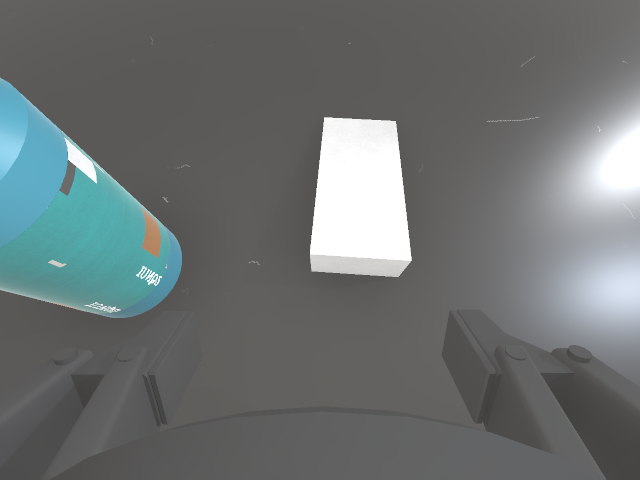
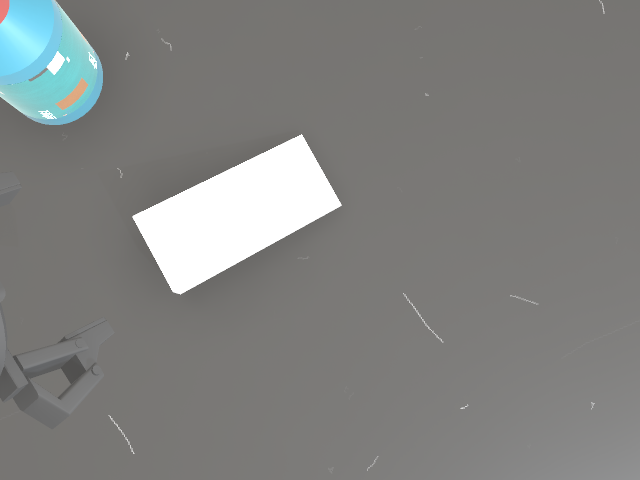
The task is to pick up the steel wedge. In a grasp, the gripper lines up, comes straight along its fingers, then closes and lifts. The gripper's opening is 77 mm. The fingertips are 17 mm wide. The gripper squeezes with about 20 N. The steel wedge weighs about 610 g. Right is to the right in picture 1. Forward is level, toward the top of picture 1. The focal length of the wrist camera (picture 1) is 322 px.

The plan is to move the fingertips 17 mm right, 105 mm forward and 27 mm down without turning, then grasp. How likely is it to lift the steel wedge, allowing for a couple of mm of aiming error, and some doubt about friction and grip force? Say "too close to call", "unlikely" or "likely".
unlikely

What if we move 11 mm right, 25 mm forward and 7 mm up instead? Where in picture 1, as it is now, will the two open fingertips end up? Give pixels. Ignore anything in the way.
(235, 251) and (474, 250)

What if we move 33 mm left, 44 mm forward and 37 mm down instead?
(170, 246) and (333, 245)
